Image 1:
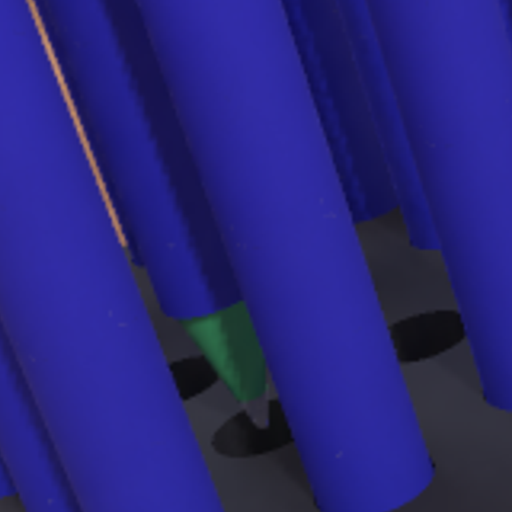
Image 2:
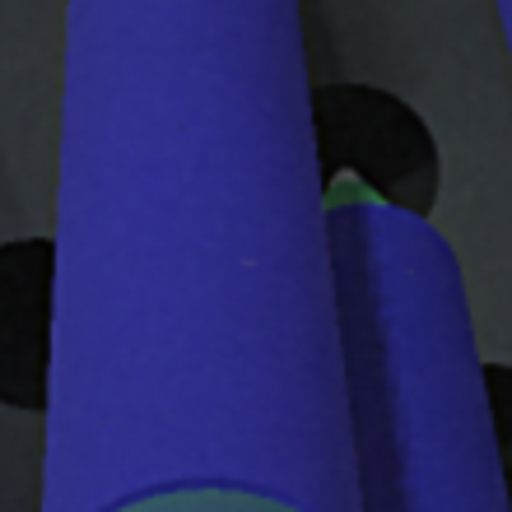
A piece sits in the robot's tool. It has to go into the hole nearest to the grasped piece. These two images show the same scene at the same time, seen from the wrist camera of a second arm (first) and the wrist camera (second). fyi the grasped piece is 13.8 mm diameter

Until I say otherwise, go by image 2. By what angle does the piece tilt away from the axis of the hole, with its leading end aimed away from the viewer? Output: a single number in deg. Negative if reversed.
0
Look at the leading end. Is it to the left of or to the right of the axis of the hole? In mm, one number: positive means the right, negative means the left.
0.2
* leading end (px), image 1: [263, 425]
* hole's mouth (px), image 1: [265, 426]
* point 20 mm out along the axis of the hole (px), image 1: [214, 288]
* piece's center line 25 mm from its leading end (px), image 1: [199, 251]
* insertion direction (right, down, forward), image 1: [0.31, 0.88, 0.36]
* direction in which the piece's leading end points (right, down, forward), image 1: [0.31, 0.88, 0.36]
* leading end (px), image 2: [345, 178]
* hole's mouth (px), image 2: [341, 177]
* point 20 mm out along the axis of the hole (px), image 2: [359, 300]
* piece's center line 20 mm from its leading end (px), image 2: [362, 301]
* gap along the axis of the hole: 0.2 mm
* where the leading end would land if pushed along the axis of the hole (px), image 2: [345, 177]
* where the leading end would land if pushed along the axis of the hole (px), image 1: [263, 427]
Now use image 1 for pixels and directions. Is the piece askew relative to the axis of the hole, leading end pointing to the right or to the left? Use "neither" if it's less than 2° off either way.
neither
